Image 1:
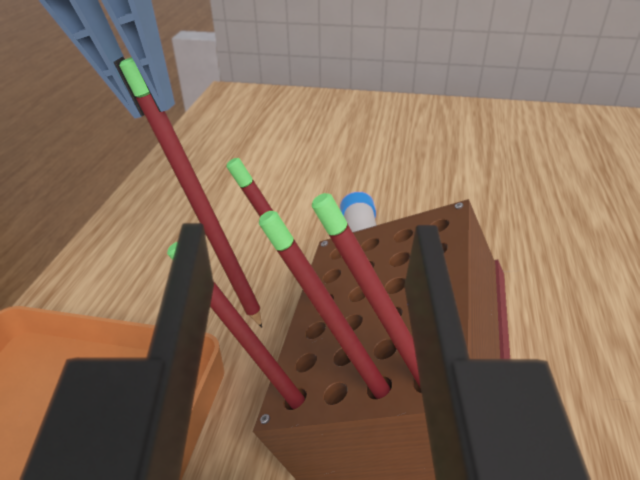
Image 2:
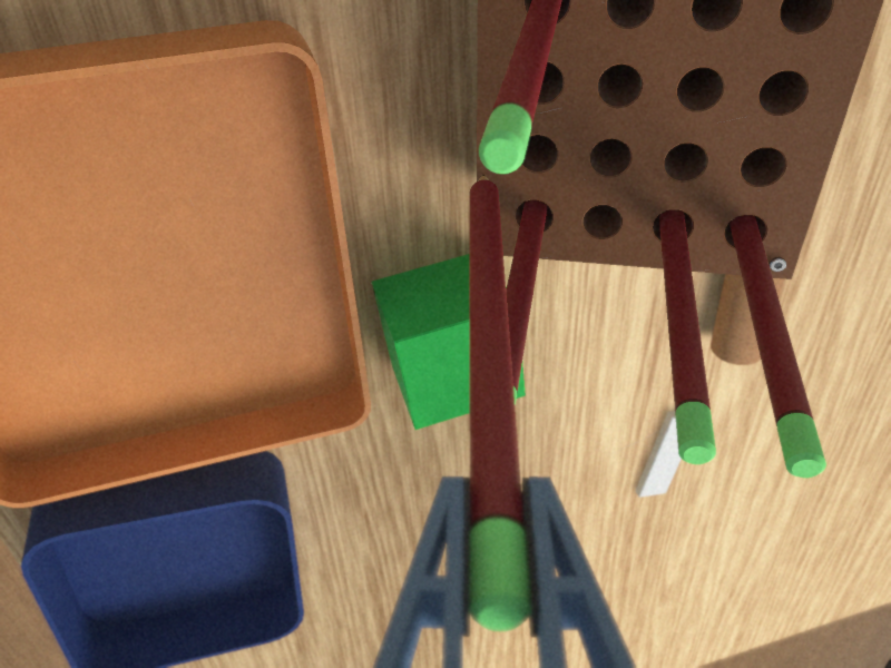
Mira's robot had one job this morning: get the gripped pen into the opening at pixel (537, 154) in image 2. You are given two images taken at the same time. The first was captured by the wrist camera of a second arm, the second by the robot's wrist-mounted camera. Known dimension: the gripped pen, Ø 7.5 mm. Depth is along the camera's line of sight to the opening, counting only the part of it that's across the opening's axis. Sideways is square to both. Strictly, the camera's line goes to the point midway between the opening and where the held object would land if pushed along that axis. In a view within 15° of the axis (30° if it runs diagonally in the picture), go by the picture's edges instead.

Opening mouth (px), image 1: (305, 362)
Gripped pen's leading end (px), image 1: (261, 327)
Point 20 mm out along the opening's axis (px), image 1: (285, 335)
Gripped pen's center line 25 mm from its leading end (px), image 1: (242, 288)
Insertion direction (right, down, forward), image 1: [0.46, 0.75, 0.48]
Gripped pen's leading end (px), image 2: (483, 175)
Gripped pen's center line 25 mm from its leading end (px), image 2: (484, 217)
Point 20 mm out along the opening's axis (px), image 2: (531, 184)
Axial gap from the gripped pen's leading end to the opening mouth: 24 mm
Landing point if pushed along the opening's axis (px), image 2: (495, 138)
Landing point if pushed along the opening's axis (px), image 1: (286, 359)
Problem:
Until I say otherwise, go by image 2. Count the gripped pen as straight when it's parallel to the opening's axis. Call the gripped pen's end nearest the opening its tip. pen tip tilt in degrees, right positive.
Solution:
-9
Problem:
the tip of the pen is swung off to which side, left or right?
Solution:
left
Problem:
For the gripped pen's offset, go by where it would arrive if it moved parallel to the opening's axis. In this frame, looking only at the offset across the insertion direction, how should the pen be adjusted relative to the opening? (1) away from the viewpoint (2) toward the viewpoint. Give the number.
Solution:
1
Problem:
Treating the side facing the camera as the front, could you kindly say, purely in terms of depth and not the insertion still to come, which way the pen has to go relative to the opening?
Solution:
Toward the back
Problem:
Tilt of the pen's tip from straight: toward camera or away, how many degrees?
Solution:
Away, 4°
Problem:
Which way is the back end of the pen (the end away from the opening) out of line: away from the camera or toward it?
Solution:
Toward it
